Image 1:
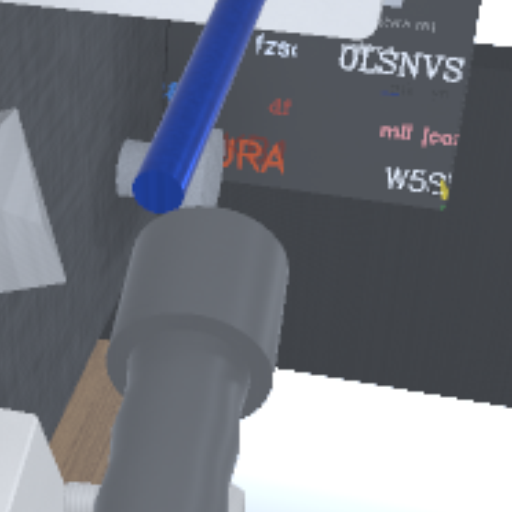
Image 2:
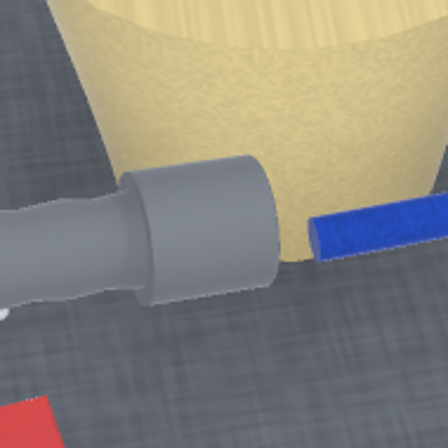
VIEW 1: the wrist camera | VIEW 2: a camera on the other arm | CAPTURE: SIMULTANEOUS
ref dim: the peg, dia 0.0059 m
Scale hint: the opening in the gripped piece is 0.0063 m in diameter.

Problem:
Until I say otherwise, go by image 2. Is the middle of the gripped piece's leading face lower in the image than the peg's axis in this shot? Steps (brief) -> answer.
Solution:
Leading end at (259, 220), peg at (313, 240)
Gap along the axis ≈ 7.9 mm
Pushed straight on, it lands at (320, 208)
Its miss has a component of 29.7 px toward the top of the picture
Scale that way ≈ 7.84 px/mm
Offset = 29.7 / 7.84 = 3.8 mm
Answer: No
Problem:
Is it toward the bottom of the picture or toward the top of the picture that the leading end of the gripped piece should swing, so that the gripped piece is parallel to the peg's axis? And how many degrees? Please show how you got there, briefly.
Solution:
Leading end at (259, 220)
30 mm back along its center line: (21, 256)
If it were straight, that would be at (19, 264)
The difference has a component of 7.9 px toward the top of the picture
At about 8.29 px/mm, that's 7.9 / 8.29 = 1.0 mm
Its tail end leans asin(1.0 / 30) = 2° that way, so its leading end points toward the bottom of the picture
Answer: Up, 2 degrees
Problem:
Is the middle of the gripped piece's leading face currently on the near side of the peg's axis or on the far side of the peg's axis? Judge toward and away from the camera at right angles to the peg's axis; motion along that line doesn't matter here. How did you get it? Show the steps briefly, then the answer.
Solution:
Image 2: leading end at (259, 220), peg at (313, 240)
Image 1: leading end at (210, 264), peg at (157, 192)
Let g be the gap along the axis, d the offset away from image 2's camera, and s the offset downward in image 2
s ≈ -3.8 mm
In image 2 it looks 6.3 mm out along the axis: 0.98 g + 0.21 d = 6.3
In image 1 it looks 8.2 mm across the axis (right is positive): -0.91 d - 0.42 s = 8.2
Solving: g = 8.0 mm, d = -7.3 mm
Answer: Near side
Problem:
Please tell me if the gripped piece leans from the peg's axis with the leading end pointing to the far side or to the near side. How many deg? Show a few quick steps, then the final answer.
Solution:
If it were straight, the gripped piece would be seen about 80° from end-on
It's seen about 73° from end-on
Its tail end leans 80 - 73 = 7° to the near side, so its leading end points to the far side
Answer: Far side, 7 degrees
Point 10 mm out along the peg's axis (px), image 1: (133, 248)
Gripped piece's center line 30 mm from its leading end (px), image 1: (166, 483)
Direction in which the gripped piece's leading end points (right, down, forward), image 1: [0.20, -0.73, 0.65]
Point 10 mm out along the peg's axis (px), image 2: (238, 254)
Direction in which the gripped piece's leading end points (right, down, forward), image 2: [0.93, -0.14, 0.35]
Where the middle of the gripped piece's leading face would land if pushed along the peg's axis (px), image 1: (226, 219)
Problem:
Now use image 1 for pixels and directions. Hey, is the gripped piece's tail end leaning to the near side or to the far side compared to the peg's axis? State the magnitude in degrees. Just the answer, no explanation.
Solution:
Far side, 1 degree
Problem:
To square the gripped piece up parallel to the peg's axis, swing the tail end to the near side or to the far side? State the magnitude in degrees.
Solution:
Near side, 1 degree
